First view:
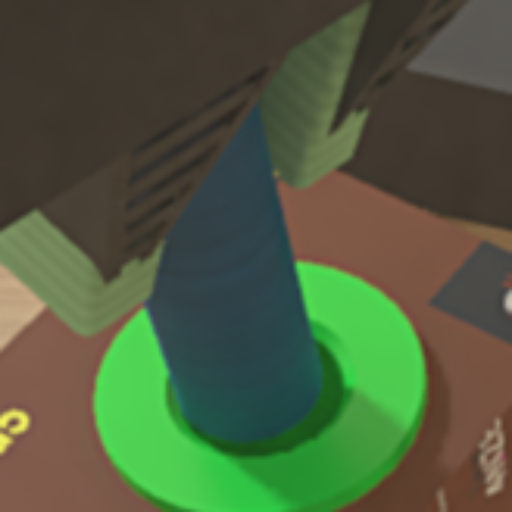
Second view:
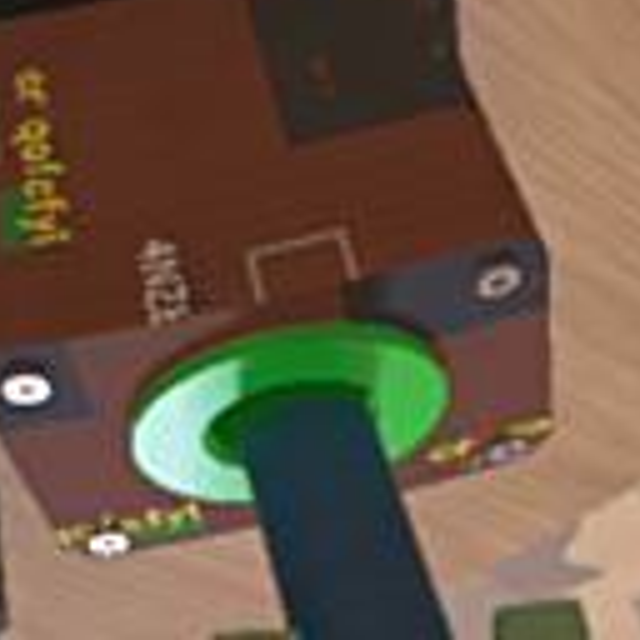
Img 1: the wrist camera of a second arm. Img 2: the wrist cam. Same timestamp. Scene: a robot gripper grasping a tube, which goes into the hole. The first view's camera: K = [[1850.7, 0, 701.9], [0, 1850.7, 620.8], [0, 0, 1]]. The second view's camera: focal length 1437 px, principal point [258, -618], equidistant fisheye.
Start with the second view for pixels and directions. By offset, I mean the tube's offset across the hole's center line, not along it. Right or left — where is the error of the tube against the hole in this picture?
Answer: Right
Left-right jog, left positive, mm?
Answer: 1.2 mm
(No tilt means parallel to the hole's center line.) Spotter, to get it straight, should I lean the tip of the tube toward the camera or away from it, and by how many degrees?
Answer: Toward the camera, 2°
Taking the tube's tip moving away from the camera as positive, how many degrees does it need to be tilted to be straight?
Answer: -2°
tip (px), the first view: [249, 382]
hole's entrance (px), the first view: [260, 382]
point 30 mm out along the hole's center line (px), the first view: [194, 154]
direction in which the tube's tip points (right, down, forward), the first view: [-0.03, 0.50, 0.87]
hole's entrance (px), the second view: [292, 427]
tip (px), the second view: [307, 435]
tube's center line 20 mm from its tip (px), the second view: [358, 597]
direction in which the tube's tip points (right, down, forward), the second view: [-0.21, -0.26, 0.94]
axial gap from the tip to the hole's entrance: 1.4 mm
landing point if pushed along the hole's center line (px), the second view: [304, 424]
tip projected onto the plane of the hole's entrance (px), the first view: [252, 391]
